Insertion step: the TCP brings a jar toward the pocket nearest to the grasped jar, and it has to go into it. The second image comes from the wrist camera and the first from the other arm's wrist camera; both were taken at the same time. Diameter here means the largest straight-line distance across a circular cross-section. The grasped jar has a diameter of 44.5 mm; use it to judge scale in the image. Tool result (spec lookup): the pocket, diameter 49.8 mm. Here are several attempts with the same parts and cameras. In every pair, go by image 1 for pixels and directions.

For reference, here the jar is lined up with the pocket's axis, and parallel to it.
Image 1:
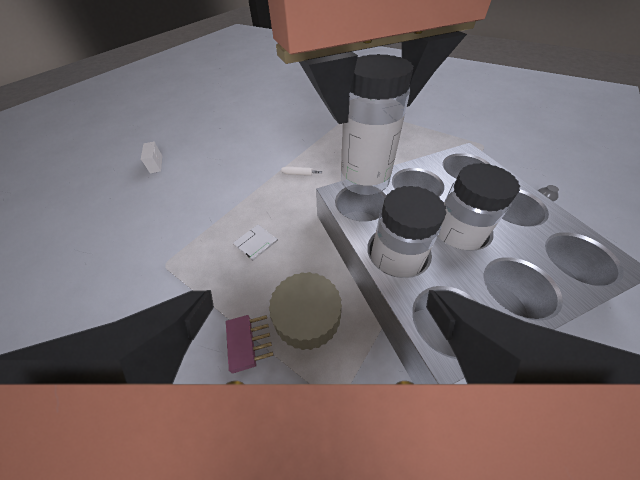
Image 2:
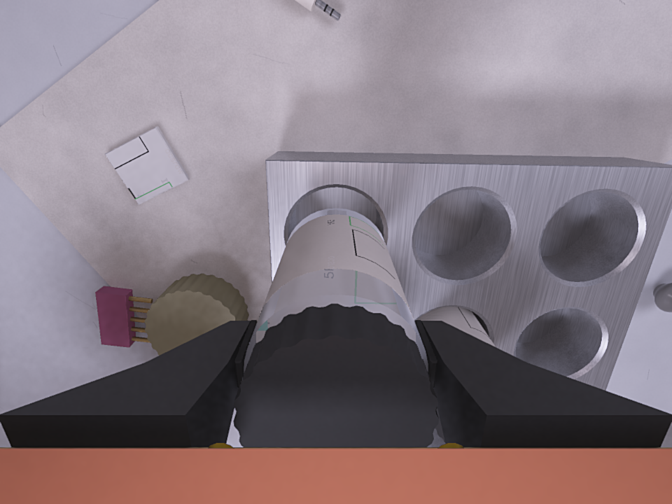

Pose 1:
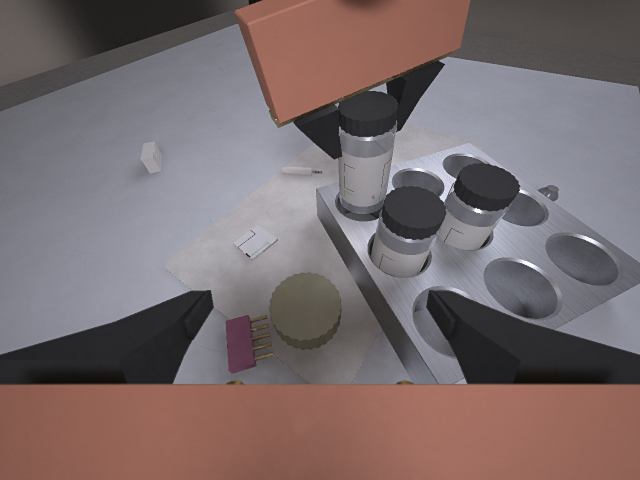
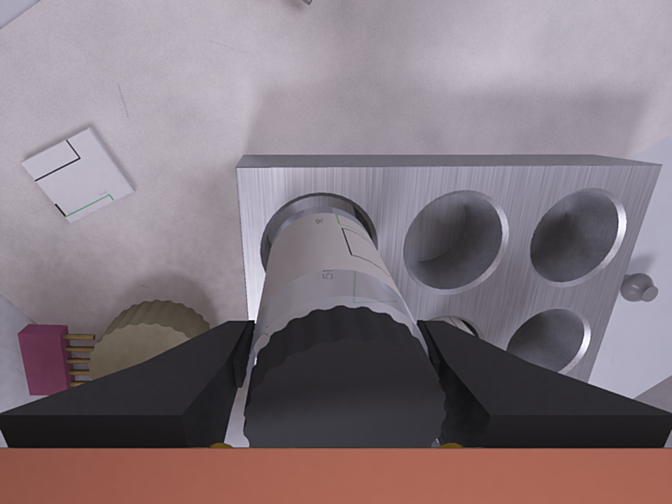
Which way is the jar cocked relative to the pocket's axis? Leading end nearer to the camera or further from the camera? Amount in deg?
Further, 3°
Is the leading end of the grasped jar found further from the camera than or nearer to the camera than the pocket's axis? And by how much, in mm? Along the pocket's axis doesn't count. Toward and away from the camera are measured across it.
Further, 0.1 mm
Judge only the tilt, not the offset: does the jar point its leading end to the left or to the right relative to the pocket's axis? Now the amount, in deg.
Right, 3°
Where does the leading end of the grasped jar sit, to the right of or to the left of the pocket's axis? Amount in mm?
Left, 0.1 mm
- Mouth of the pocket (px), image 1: [362, 201]
